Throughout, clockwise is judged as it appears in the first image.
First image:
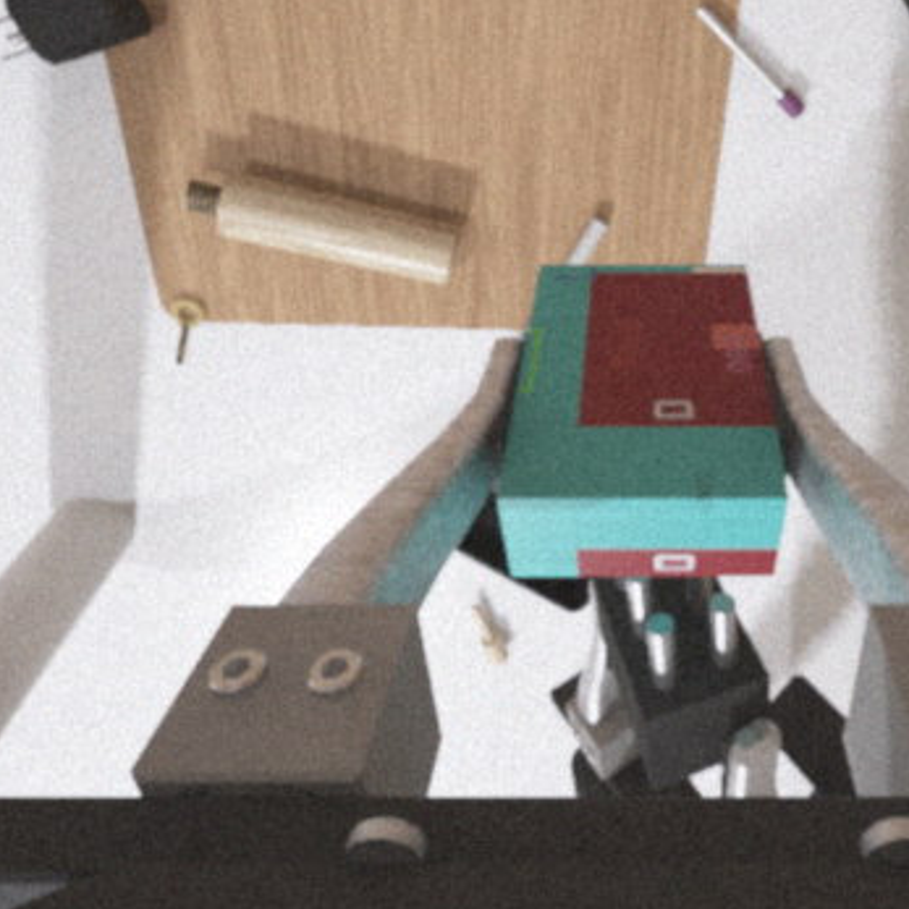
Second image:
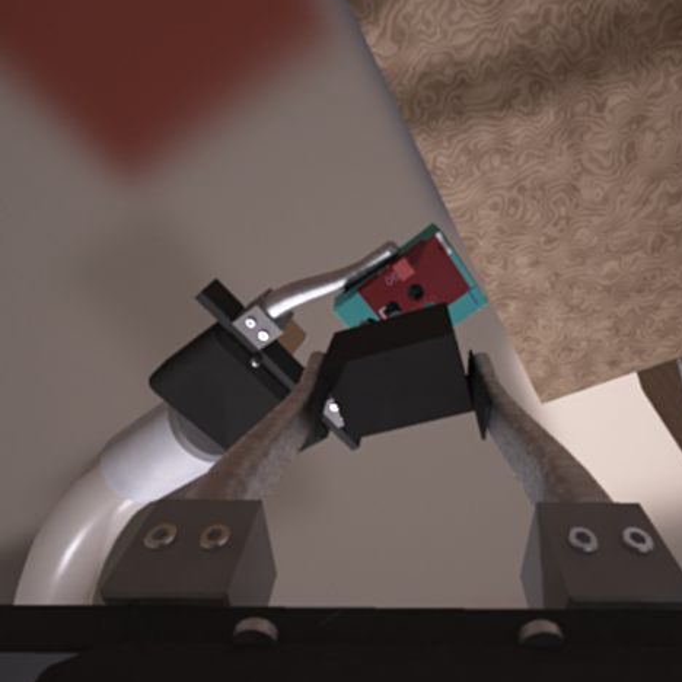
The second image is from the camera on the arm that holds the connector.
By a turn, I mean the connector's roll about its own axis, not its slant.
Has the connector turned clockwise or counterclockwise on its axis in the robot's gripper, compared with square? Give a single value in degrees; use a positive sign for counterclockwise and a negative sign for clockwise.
-17
